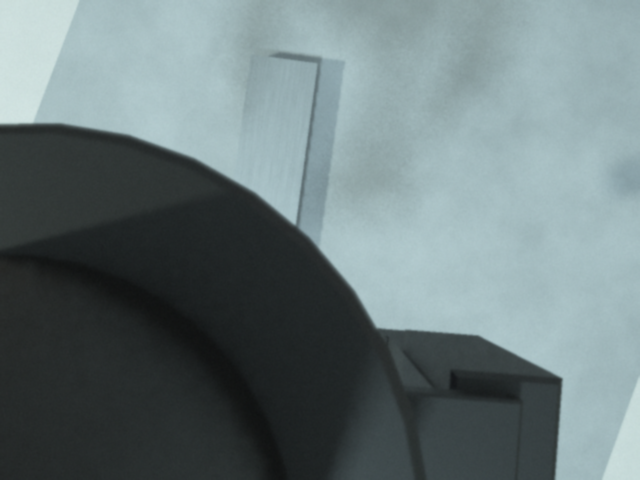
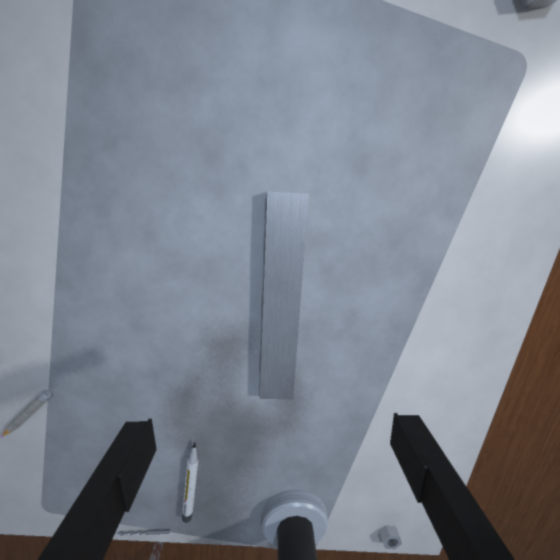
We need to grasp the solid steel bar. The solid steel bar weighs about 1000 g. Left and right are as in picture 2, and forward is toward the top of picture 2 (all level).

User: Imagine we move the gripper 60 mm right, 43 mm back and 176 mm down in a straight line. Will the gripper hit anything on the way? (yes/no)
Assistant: no
